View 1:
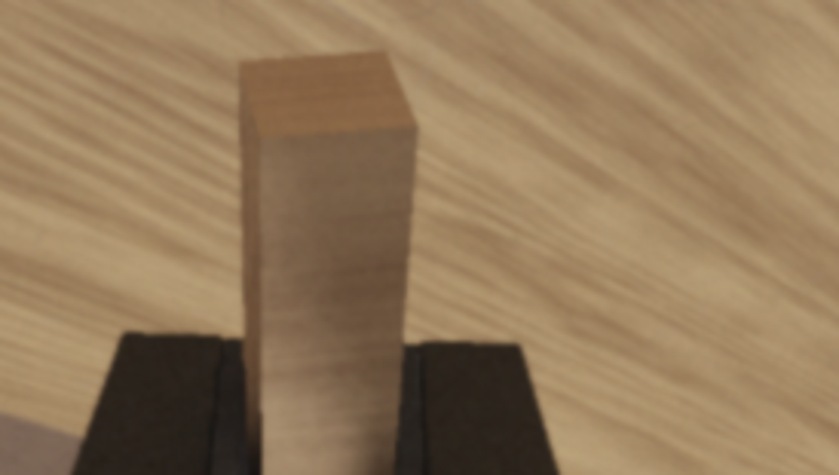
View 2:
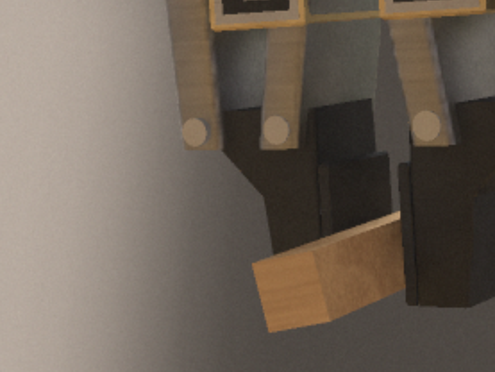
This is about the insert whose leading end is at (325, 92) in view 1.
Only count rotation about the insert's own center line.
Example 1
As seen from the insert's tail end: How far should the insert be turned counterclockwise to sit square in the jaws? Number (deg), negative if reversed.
11

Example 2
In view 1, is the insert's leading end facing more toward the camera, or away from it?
Toward

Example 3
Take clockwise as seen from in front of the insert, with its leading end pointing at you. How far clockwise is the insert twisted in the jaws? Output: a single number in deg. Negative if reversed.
-11

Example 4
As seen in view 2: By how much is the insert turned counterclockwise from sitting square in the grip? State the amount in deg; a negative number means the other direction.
11

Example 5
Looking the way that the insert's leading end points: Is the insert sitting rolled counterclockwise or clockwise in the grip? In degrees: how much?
11° clockwise
